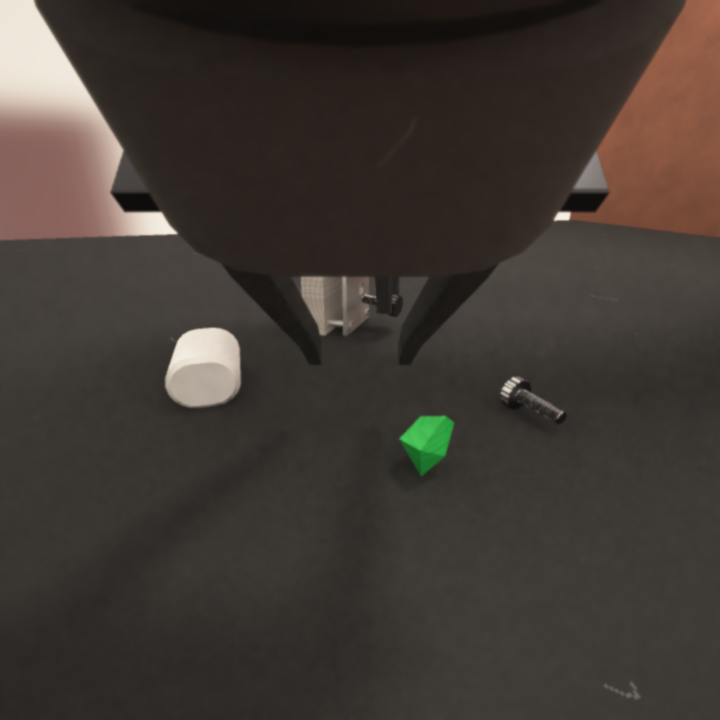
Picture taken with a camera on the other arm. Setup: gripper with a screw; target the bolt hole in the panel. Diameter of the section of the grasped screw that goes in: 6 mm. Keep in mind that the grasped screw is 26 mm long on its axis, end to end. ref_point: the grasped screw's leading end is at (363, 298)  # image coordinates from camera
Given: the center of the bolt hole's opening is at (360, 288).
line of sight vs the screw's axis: 63 deg
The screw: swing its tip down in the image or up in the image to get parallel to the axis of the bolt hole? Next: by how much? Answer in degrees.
6 deg down
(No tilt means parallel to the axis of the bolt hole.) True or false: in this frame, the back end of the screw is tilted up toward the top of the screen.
False
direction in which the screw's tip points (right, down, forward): [-0.86, -0.26, 0.44]
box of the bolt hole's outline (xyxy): [358, 283, 362, 293]
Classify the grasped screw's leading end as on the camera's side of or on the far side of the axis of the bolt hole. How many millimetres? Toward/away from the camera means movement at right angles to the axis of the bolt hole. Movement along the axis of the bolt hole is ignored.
1.7 mm to the far side
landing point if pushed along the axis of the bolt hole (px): (360, 298)
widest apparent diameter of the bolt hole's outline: 11 px
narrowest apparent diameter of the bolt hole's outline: 4 px
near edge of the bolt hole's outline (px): (359, 288)
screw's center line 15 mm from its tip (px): (383, 303)
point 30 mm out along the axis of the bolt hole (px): (403, 292)
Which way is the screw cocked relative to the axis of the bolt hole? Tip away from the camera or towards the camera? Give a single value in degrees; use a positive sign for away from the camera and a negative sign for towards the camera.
8
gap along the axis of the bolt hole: 2.1 mm
